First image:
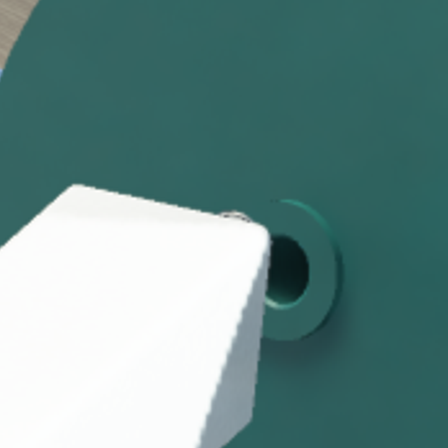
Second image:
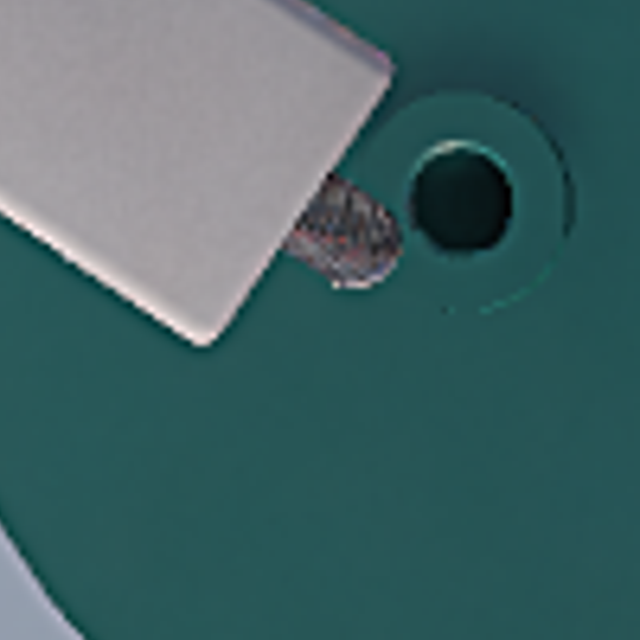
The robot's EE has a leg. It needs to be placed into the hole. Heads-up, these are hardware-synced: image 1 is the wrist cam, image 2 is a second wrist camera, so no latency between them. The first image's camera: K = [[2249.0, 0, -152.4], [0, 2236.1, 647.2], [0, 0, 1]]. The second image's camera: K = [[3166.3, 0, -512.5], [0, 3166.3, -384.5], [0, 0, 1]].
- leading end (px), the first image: (235, 238)
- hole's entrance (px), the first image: (279, 271)
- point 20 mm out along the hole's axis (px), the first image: (147, 297)
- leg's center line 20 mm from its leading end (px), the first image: (150, 314)
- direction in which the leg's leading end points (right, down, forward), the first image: [0.51, -0.48, 0.71]
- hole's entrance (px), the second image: (459, 199)
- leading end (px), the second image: (364, 247)
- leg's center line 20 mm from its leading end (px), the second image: (178, 122)
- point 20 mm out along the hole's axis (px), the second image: (335, 170)
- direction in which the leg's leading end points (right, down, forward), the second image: [0.71, 0.48, 0.51]
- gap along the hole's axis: 9 mm
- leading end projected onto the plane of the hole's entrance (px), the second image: (418, 257)
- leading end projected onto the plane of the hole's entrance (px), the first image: (292, 228)

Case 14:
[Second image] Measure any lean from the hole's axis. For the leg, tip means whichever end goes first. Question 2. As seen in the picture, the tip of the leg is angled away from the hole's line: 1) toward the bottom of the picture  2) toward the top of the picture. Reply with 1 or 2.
1

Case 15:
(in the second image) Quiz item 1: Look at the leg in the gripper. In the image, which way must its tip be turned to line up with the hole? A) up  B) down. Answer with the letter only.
A

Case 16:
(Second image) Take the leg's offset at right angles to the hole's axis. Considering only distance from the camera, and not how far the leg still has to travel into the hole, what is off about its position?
It is too far from the camera

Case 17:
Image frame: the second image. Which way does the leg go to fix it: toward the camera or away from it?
Toward the camera, 2 mm.

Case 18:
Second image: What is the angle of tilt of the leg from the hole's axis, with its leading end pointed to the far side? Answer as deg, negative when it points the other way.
-15

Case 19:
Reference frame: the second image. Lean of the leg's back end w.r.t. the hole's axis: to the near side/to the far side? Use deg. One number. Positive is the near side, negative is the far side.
-15

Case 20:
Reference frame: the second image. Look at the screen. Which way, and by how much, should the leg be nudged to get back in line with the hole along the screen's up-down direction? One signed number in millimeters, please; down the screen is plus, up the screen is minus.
-4 mm

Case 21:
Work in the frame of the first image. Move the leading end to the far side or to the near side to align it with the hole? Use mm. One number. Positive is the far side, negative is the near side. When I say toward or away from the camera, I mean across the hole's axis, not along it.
2
